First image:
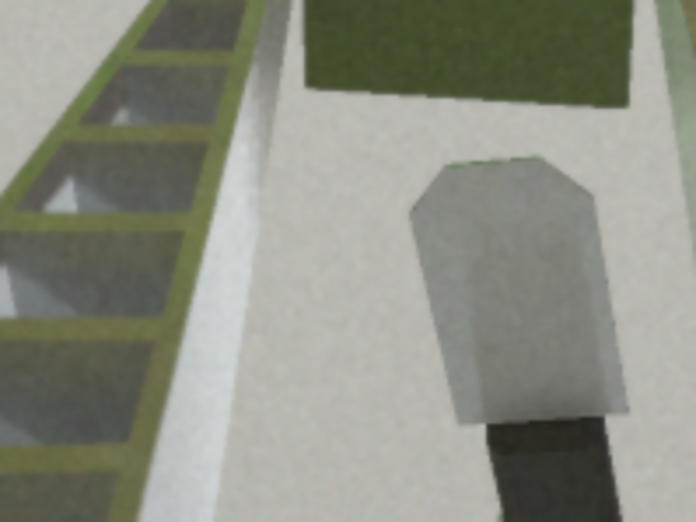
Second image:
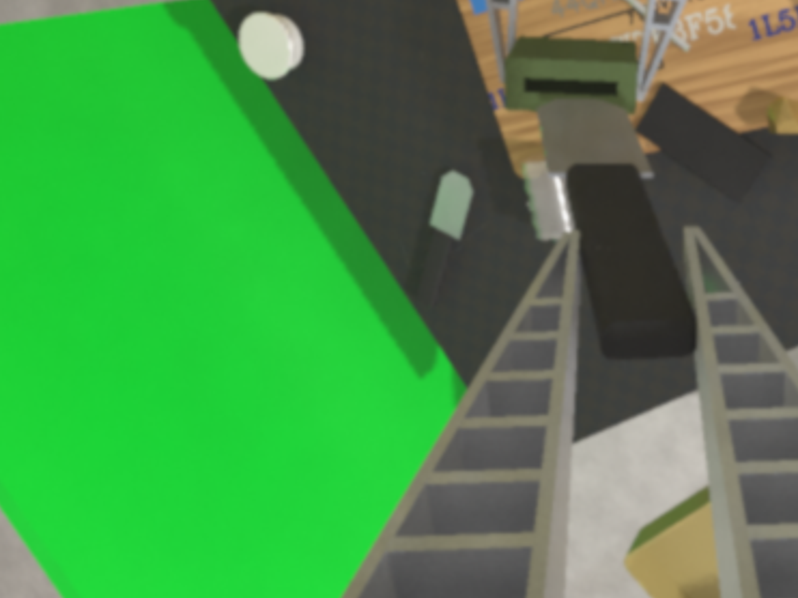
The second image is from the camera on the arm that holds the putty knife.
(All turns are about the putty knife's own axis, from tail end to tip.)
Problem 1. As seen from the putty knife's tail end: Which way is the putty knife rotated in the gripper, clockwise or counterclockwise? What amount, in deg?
clockwise, 6°
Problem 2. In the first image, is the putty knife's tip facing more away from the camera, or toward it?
toward
